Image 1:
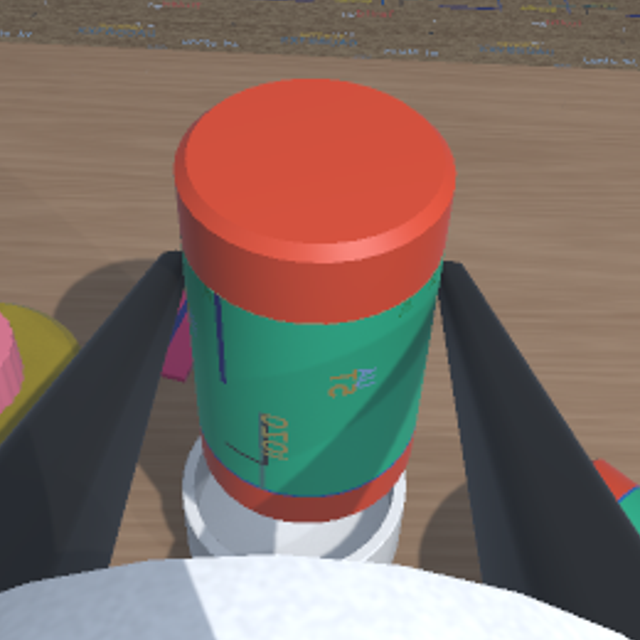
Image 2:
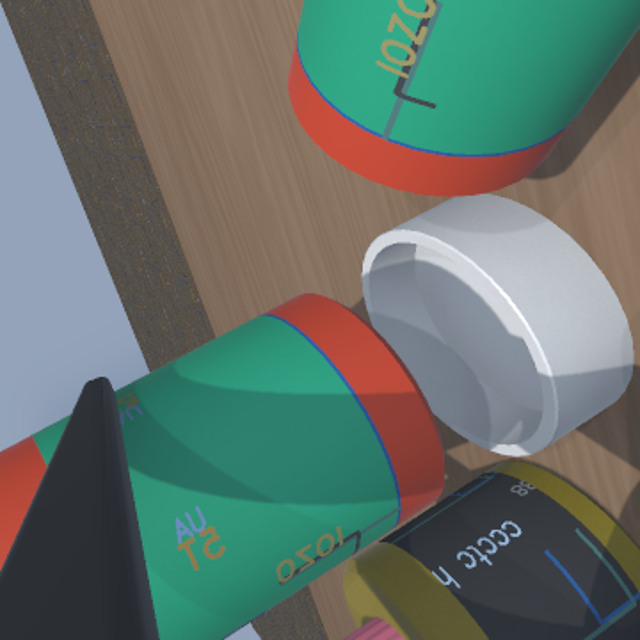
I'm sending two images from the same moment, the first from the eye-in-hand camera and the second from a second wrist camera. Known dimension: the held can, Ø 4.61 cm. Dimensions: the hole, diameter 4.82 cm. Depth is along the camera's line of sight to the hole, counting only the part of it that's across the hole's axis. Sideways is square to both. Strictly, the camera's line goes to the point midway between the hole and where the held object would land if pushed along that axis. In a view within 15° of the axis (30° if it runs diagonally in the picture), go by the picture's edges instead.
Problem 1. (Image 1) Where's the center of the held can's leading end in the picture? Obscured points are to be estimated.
(307, 434)
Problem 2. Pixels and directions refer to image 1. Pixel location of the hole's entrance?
(294, 478)
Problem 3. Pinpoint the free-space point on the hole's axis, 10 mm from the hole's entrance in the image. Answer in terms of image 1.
(295, 454)
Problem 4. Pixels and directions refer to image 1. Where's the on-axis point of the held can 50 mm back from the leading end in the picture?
(312, 277)
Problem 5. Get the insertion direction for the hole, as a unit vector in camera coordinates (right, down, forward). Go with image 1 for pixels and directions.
[-0.06, 0.70, 0.71]
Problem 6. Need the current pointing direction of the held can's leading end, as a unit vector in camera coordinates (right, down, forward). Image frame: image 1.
[-0.06, 0.70, 0.71]
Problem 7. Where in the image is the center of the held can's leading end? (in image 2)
(363, 391)
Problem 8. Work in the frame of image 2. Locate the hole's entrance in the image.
(444, 342)
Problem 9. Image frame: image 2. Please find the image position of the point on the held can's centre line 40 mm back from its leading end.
(195, 489)
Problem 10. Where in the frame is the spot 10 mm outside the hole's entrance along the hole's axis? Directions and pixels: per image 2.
(409, 363)
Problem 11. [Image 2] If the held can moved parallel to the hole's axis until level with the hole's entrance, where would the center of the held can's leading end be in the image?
(457, 336)
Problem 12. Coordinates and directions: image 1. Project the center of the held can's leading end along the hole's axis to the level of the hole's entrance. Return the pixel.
(306, 495)
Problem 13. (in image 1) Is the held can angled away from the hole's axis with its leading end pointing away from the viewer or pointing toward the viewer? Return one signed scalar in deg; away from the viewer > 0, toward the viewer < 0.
0
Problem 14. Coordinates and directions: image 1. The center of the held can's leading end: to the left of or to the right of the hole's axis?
Right
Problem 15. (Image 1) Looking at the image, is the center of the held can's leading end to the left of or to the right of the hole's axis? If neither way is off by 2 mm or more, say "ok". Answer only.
Right
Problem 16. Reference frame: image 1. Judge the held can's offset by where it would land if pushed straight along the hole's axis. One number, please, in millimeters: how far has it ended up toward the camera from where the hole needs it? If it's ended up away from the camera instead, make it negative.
+4.8 mm
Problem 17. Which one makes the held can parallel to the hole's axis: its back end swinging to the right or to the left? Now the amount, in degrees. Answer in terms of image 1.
0°
